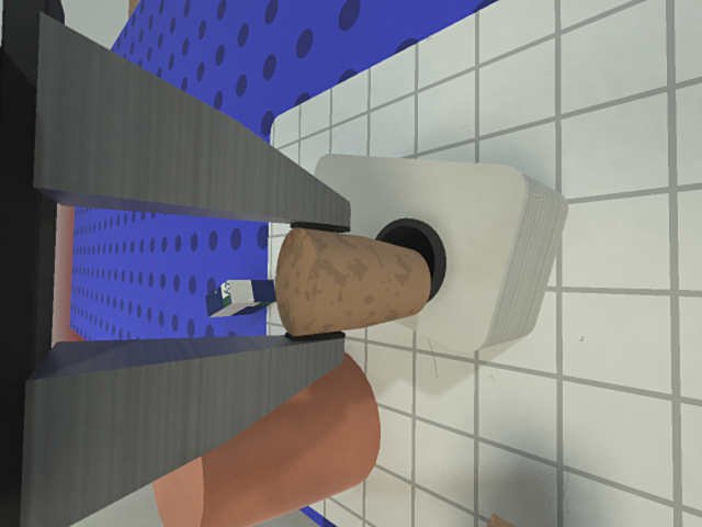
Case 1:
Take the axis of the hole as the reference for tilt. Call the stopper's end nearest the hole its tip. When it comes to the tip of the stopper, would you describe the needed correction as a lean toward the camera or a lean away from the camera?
Away

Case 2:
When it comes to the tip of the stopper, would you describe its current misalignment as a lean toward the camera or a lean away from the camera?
Toward

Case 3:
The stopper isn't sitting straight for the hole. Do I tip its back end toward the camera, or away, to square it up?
Toward

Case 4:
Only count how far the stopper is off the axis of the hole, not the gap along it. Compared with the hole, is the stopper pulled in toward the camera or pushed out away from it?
Pulled in

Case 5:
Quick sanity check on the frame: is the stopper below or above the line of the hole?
Below

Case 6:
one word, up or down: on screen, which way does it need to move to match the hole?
up
